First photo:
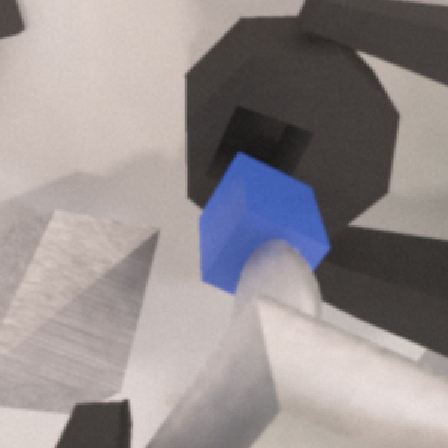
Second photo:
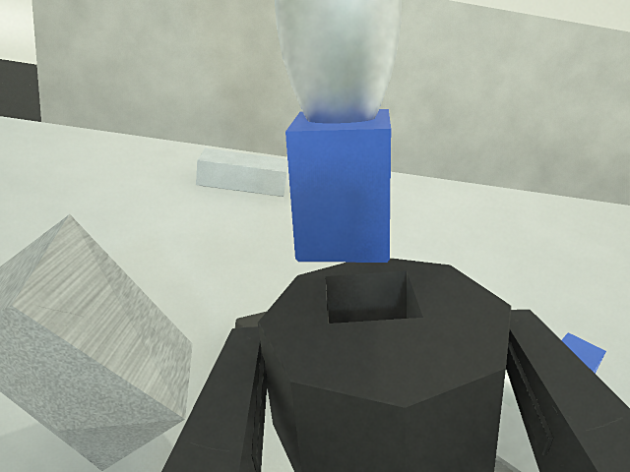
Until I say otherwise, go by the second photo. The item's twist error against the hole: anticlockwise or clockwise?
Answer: The twist error is clockwise.

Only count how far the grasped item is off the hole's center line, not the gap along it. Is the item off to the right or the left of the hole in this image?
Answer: The left

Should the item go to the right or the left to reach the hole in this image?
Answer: The right
